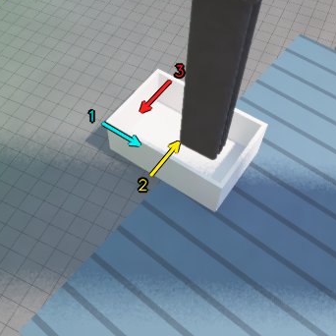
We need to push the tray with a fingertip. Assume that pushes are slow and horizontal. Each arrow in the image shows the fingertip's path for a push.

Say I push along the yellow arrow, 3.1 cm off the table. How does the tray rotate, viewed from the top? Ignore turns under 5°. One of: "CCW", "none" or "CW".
none
